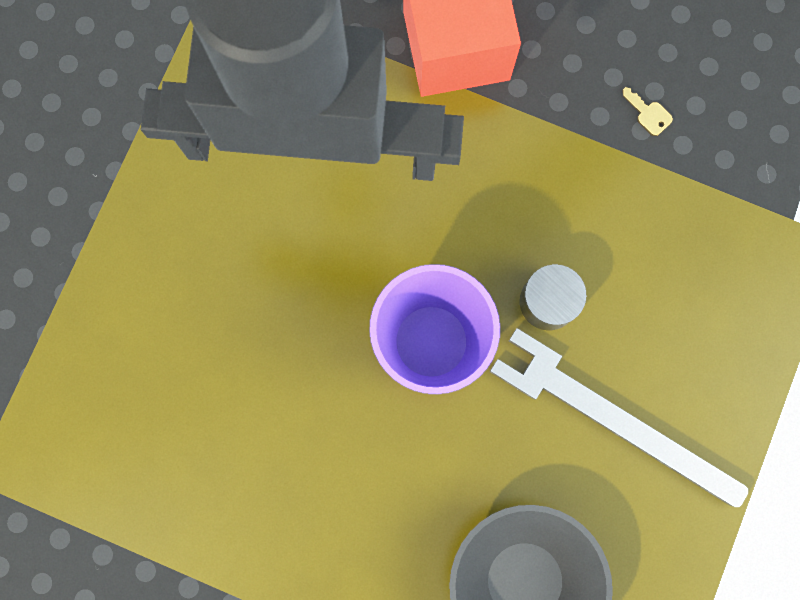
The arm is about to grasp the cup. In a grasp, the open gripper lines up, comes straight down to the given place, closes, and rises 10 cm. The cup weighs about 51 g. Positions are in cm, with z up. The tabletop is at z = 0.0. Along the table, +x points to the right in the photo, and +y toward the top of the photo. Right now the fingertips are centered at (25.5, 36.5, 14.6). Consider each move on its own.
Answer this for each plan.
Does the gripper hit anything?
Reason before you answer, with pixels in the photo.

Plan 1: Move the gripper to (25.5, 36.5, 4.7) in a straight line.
Path of the gripper's tip: (311, 153) to (326, 201)
Height above the table: 14.6 cm to 4.7 cm
Nothing is in the way.
Answer: No.

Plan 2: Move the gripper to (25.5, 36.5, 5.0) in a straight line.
Path of the gripper's tip: (311, 153) to (326, 200)
Height above the table: 14.6 cm to 5.0 cm
Nothing is in the way.
Answer: No.

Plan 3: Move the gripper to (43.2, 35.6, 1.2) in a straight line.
Path of the gripper's tip: (311, 153) to (606, 226)
Height above the table: 14.6 cm to 1.2 cm
Nothing is in the way.
Answer: No.
